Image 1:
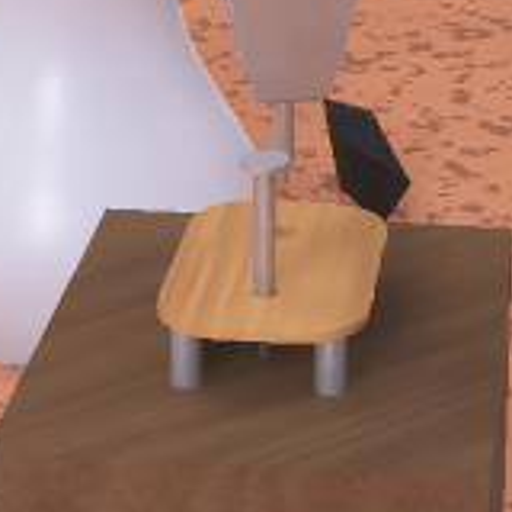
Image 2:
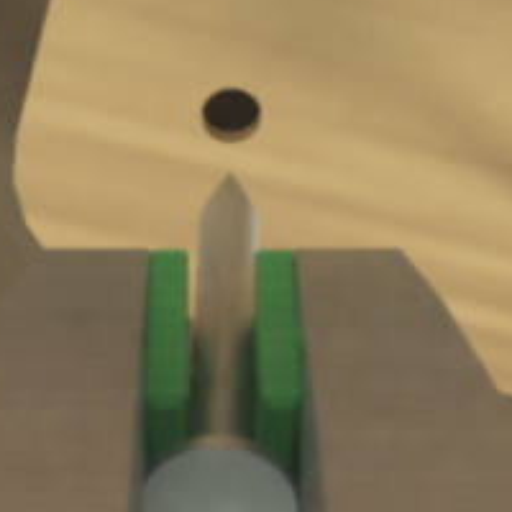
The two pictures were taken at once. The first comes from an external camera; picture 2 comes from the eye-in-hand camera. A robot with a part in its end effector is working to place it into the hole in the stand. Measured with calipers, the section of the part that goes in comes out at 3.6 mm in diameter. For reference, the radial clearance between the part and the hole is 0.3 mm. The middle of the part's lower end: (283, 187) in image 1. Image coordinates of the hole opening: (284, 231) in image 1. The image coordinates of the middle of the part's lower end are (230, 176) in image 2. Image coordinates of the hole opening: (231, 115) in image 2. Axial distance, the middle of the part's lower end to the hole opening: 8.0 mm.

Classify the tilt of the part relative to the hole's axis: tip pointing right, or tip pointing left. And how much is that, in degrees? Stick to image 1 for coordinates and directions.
0 degrees
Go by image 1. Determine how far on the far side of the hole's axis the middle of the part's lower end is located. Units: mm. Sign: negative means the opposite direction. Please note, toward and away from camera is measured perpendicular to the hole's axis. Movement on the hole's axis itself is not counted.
0.1
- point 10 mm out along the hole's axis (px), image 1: (284, 176)
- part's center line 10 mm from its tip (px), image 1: (283, 131)
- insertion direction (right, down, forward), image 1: [-0.02, 0.95, 0.30]
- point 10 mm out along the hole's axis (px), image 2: (232, 189)
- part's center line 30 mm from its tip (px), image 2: (220, 457)
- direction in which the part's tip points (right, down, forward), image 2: [0.03, -0.60, 0.80]
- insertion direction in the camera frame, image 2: [0.00, -0.60, 0.80]
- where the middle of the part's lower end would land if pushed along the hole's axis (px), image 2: (229, 118)
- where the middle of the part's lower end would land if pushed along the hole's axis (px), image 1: (282, 231)
